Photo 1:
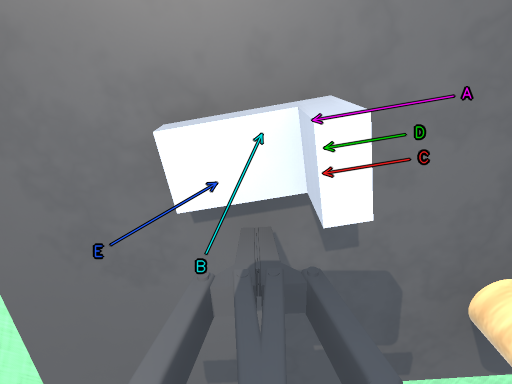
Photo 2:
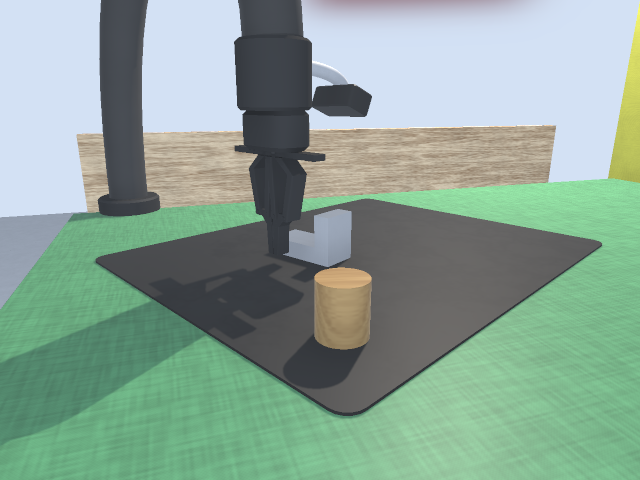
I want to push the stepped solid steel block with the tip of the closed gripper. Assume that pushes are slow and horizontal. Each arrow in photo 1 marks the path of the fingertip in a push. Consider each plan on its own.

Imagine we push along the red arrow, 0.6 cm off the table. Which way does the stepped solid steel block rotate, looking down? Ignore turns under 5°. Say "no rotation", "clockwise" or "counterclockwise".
clockwise

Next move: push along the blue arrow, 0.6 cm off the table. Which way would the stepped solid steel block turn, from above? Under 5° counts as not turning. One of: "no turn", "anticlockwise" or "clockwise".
no turn
